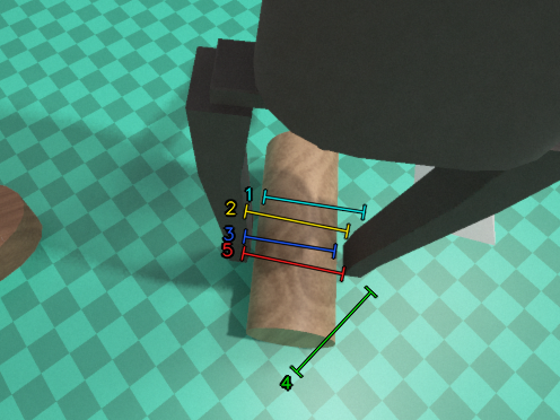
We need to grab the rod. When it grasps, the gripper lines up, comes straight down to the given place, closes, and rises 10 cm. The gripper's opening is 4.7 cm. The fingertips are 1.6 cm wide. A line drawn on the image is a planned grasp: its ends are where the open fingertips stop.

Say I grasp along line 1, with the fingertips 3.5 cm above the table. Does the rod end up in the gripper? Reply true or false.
false
